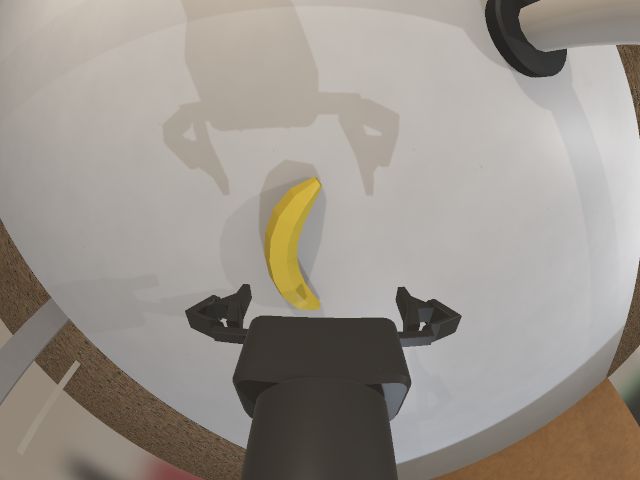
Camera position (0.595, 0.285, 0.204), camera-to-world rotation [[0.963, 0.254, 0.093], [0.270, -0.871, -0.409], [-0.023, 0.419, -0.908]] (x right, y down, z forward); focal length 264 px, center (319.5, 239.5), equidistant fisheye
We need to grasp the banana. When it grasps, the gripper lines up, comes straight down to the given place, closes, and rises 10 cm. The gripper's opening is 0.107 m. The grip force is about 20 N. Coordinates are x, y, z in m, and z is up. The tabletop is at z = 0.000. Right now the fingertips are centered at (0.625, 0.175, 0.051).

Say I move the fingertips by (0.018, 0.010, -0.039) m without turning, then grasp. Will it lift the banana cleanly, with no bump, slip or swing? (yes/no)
no
